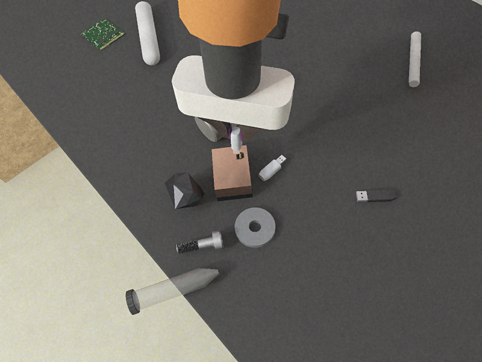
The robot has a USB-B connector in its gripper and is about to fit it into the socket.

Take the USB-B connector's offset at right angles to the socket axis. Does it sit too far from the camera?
No.

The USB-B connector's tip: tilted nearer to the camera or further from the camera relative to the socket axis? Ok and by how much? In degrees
0 deg

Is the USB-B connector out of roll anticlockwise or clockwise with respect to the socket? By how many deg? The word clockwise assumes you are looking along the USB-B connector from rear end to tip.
Hard to tell from this view: probably between 55 deg clockwise and 13 deg clockwise. A closer look or another angle would help.

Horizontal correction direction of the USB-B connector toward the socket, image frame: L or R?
R
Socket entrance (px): [240, 155]
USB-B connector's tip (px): [237, 151]
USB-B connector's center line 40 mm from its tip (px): [236, 131]
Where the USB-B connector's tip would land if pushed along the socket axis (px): [238, 160]
